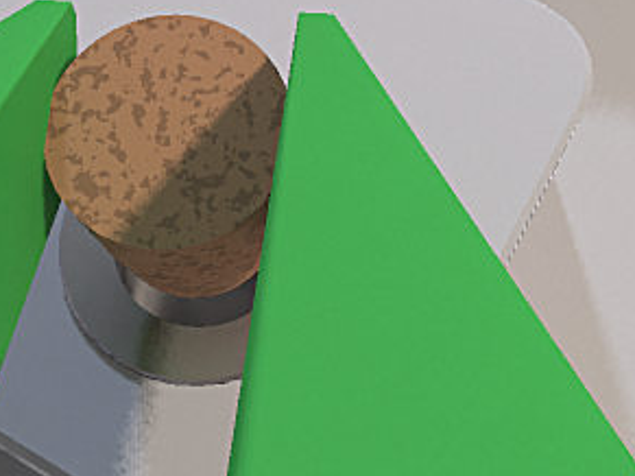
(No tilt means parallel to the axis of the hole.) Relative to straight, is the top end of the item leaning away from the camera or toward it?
It leans 3 degrees toward the camera.
